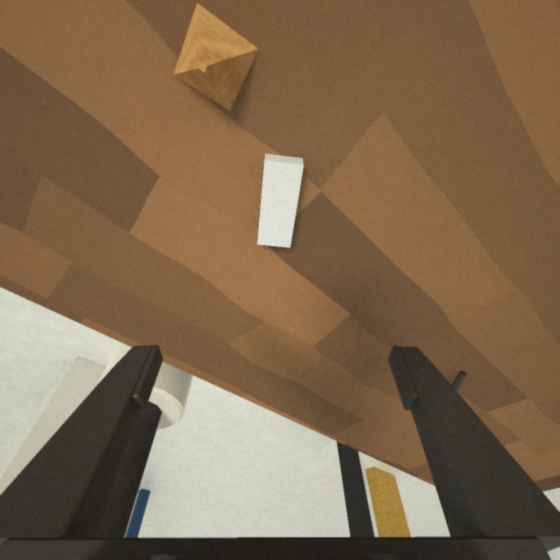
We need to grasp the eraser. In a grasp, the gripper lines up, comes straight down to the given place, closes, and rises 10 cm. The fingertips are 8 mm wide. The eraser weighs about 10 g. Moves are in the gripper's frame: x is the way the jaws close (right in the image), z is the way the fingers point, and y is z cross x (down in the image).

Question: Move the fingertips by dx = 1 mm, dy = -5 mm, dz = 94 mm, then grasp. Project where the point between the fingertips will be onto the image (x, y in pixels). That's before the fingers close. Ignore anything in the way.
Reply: (277, 214)

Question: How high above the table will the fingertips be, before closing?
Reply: 18 mm

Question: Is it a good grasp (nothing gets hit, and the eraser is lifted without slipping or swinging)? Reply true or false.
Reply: false

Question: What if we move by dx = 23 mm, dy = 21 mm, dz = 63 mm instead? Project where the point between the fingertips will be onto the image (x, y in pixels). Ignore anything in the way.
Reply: (319, 282)

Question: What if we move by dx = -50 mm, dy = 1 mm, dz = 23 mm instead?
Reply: (149, 306)

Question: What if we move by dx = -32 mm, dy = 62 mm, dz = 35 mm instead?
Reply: (218, 372)

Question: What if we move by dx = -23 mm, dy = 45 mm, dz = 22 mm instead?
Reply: (230, 373)
